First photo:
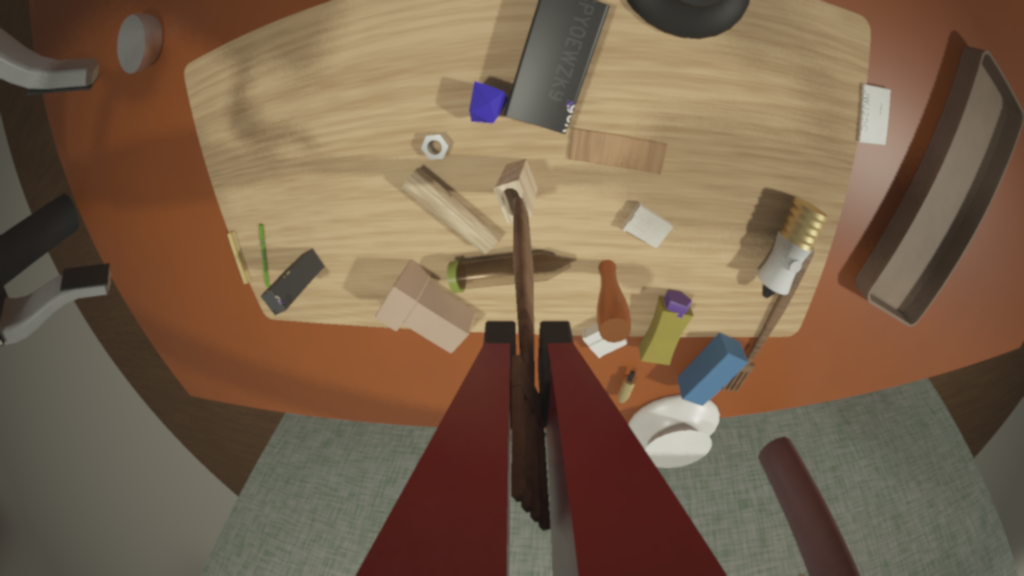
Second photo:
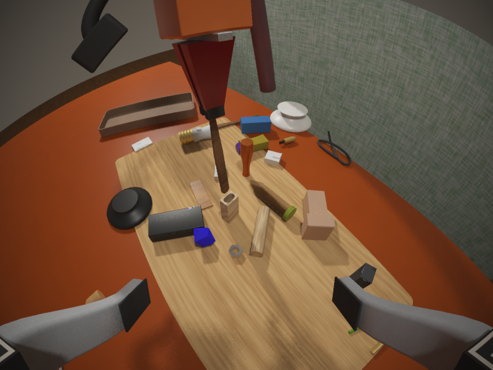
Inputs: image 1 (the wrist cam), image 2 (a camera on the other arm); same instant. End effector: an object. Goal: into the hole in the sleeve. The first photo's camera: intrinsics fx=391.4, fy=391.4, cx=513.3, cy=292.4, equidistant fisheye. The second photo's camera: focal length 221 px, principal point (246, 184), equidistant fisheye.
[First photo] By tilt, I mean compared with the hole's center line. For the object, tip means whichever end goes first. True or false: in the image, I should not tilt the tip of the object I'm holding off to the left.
True
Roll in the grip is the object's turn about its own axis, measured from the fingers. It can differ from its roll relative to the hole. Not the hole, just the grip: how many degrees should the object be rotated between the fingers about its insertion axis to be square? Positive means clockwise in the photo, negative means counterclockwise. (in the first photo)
20°
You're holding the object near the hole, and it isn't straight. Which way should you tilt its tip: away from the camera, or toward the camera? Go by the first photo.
toward
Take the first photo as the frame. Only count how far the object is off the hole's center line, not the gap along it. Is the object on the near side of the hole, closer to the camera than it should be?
Yes
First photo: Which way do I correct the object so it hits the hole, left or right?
left
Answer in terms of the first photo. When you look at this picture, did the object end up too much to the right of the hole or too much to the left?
right
